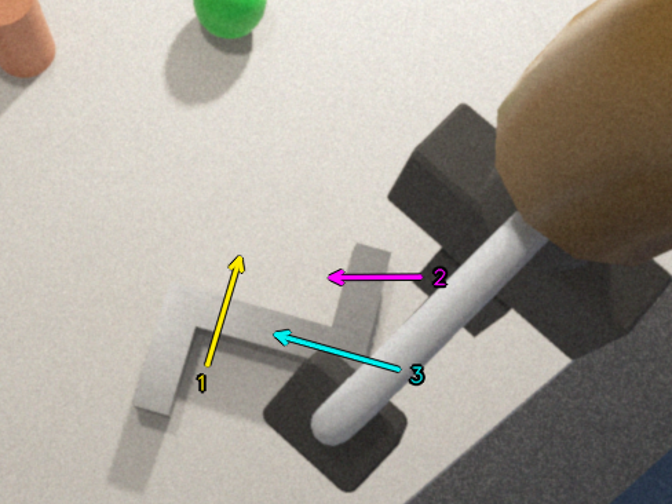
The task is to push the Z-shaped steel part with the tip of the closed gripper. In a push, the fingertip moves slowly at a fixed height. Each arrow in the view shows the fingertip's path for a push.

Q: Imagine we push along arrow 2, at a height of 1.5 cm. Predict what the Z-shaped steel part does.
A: It slides, and turns counterclockwise by about 10° (seen from above).
